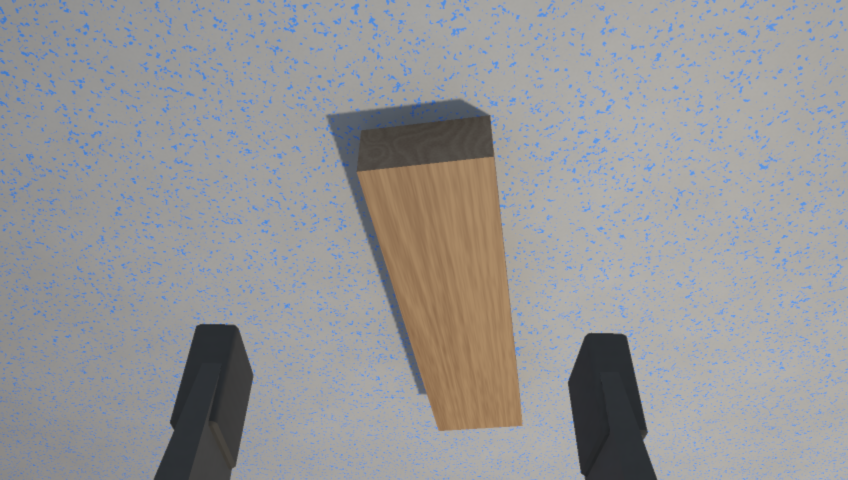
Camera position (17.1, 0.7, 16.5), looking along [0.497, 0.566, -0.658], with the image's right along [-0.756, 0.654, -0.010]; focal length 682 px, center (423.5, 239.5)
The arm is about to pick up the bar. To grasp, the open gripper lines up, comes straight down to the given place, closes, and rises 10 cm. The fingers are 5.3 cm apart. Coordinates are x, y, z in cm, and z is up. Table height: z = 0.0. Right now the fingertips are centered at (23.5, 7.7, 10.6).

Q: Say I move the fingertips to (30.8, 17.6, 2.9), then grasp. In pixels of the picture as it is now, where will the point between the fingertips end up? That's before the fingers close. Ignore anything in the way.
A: (447, 349)

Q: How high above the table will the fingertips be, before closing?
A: 2.9 cm

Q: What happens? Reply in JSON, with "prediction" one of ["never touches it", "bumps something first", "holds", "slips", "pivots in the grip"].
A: {"prediction": "never touches it"}

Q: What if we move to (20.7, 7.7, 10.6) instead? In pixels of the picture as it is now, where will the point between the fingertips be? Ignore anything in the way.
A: (562, 285)

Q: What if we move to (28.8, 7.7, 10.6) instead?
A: (215, 443)

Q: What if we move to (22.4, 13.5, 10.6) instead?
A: (645, 452)

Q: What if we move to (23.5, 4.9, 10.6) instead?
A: (273, 269)

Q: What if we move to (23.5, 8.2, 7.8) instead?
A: (431, 238)

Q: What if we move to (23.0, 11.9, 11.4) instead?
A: (584, 472)

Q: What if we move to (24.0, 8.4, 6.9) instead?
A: (419, 220)

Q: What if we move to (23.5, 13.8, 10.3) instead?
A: (599, 455)
